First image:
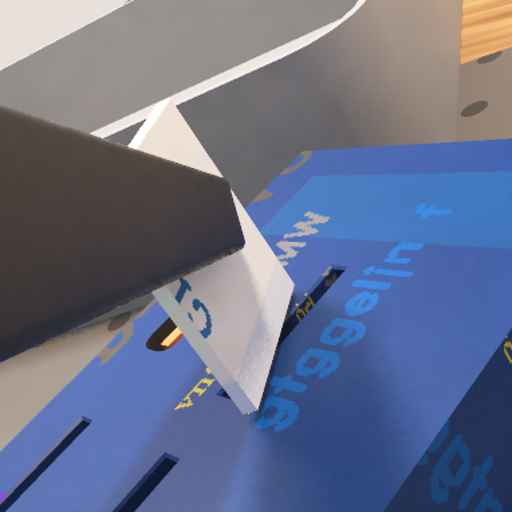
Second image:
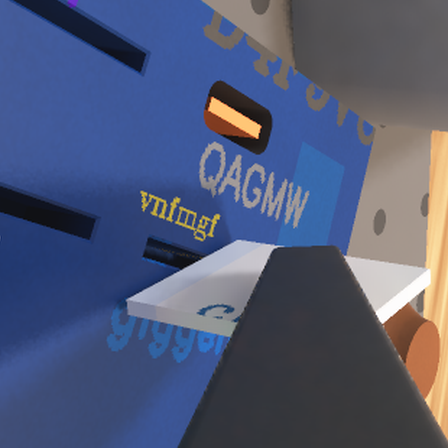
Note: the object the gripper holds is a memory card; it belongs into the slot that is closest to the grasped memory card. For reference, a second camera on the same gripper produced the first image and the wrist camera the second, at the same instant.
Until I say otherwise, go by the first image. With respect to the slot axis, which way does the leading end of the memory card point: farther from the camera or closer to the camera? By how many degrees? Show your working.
Leading end at x=271, y=345
30 mm back along its center line: x=141, y=160
If it were straight, that would be at x=148, y=157
The difference has a component of 1.2 px farther from the camera
At about 2.45 px/mm, that's 1.2 / 2.45 = 0.5 mm
Its tail end leans asin(0.5 / 30) = 1° that way, so its leading end points closer to the camera
=> Closer, 1°
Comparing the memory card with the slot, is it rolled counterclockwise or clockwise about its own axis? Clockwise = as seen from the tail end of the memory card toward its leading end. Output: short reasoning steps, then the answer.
Across its leading end, its midline runs from x=264, y=347 to x=278, y=342
Matched to the slot, that would run from x=266, y=344 to x=276, y=346
So it's rolled about 31° counterclockwise
=> Counterclockwise
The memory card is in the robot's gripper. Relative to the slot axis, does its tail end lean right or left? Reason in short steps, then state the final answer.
Leading end at x=271, y=345
30 mm back along its center line: x=141, y=160
If it were straight, that would be at x=148, y=157
The difference has a component of 7.5 px left
At about 8.64 px/mm, that's 7.5 / 8.64 = 0.9 mm
Its tail end leans asin(0.9 / 30) = 2° that way, so its leading end points right
=> Left
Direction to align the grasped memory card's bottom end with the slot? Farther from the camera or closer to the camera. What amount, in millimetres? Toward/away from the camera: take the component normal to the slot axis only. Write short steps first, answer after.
The first image: leading end at x=271, y=345, slot at x=284, y=328
The second image: leading end at x=186, y=274, slot at x=200, y=264
Let g be the gap along the axis, d the offset away from the first image's camera, and s the offset to the right in the first image
s ≈ -2.6 mm
In the first image it looks -0.9 mm out along the axis: 0.86 g + 0.51 d + 0.01 s = -0.9
In the second image it looks 1.7 mm across the axis (down is positive): -0.85 d + 0.52 s = 1.7
Solving: g = 1.1 mm, d = -3.6 mm
=> Farther, 3.6 mm
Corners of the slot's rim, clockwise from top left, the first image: x=331, y=266, x=344, y=268, x=232, y=397, x=219, y=393
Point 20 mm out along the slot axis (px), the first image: x=209, y=210
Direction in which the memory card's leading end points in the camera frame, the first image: [0.52, 0.78, 0.36]
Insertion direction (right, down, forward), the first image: [0.49, 0.79, 0.38]
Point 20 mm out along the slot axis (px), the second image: x=317, y=289
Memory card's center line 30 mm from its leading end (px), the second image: x=374, y=308
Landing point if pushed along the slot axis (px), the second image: x=180, y=272
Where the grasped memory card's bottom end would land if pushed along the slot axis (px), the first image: x=275, y=351
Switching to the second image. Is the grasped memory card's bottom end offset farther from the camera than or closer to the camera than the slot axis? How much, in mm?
Closer, 4.1 mm
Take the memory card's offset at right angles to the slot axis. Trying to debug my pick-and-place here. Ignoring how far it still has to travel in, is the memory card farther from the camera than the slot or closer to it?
Closer
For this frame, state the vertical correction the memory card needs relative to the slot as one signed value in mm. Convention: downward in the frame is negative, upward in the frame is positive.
+1.7 mm
